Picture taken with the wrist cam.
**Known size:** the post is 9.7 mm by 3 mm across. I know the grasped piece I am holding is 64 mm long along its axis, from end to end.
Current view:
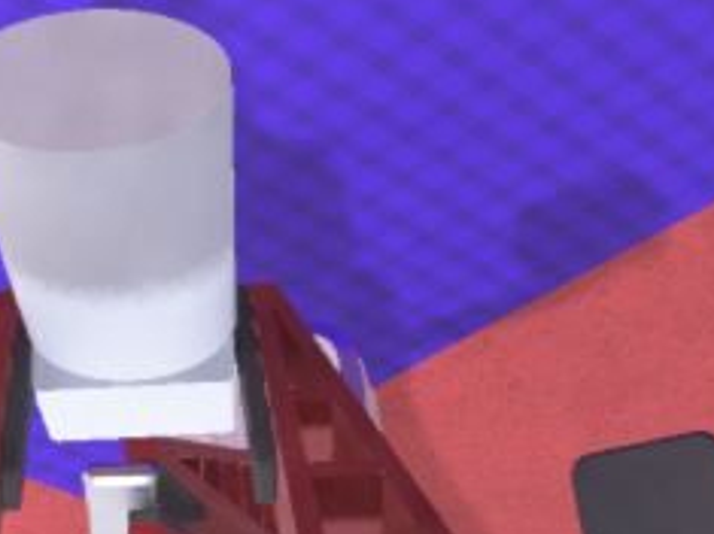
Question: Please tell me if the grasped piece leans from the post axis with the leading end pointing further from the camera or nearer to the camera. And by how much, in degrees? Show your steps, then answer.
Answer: If it were straight, the grasped piece would be seen about 24° from end-on
It's seen about 21° from end-on
Its tail end leans 24 - 21 = 3° nearer to the camera, so its leading end points further from the camera
Answer: further, 3 degrees

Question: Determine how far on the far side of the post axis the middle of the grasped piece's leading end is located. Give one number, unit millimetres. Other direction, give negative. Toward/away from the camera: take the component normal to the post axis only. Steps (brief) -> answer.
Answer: Leading end at [141, 376], post at [119, 472]
Gap along the axis ≈ 30.3 mm
Pushed straight on, it lands at [144, 473]
Its miss has a component of 3.3 px nearer to the camera
Scale that way ≈ 7.43 px/mm
Offset = 3.3 / 7.43 = 0.4 mm
Answer: -0.4

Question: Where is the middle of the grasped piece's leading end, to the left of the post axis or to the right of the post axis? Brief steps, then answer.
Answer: Leading end at [141, 376], post at [119, 472]
Gap along the axis ≈ 30.3 mm
Pushed straight on, it lands at [144, 473]
Its miss has a component of 24.6 px to the right
Scale that way ≈ 7.64 px/mm
Offset = 24.6 / 7.64 = 3.2 mm
Answer: right

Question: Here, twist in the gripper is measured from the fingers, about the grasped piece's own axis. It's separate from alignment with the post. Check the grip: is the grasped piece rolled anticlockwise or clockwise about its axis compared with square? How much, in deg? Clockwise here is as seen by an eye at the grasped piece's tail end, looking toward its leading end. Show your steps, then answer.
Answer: Across its leading end, its midline runs from [50, 381] to [233, 371]
Square in the fingers, that would run from [50, 381] to [233, 371]
So it's rolled about 0°
Answer: 0 degrees

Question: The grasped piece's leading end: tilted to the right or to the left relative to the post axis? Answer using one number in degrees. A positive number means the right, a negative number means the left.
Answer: 3

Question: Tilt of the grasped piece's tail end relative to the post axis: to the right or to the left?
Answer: left

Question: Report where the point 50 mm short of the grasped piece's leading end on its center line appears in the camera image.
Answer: [104, 165]

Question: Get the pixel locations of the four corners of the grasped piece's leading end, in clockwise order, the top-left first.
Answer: [50, 323], [229, 313], [237, 432], [49, 442]

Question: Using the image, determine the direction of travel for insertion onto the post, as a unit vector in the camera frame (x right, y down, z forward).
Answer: [0.00, 0.60, 0.80]

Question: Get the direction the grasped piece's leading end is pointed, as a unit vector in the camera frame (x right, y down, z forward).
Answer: [0.05, 0.55, 0.84]

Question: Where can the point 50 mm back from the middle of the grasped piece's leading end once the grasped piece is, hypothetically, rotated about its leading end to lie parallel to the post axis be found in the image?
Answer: [134, 130]
